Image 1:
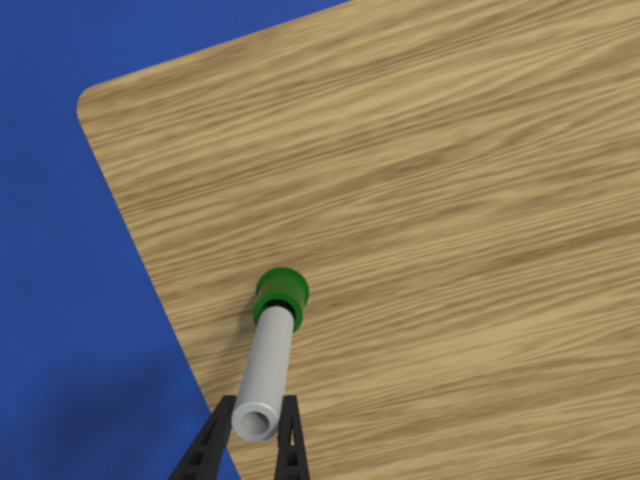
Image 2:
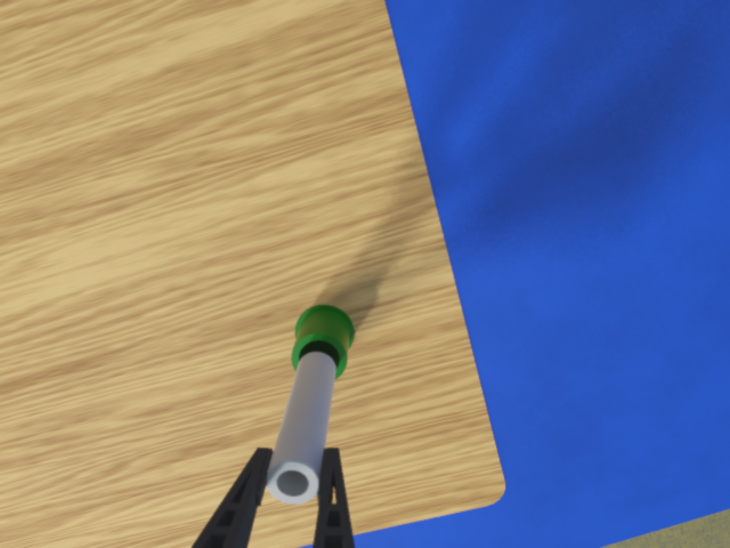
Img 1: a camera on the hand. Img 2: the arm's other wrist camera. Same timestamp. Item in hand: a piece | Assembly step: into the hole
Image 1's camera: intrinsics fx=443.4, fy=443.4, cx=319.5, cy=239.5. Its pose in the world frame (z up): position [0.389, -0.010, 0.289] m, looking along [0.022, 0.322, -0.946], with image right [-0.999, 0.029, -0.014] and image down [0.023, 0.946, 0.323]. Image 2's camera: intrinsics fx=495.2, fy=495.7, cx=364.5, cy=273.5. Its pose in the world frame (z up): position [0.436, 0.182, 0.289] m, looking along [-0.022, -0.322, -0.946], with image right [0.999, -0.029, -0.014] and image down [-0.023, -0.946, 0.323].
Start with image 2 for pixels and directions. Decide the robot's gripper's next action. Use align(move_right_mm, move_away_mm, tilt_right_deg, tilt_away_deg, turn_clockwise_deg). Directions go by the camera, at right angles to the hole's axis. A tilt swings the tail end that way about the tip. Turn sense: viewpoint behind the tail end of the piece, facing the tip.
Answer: align(0.1, -0.7, 0, 0, 0)
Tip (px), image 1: (276, 322)
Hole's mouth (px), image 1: (277, 315)
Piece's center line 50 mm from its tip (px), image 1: (260, 397)
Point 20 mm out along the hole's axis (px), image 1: (272, 339)
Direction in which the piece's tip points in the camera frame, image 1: [0.01, -0.32, 0.95]
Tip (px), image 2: (316, 369)
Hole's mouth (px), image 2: (319, 359)
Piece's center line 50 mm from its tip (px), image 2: (298, 454)
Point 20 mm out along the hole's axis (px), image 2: (313, 385)
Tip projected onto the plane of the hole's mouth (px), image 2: (318, 360)
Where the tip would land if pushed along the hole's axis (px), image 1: (278, 314)
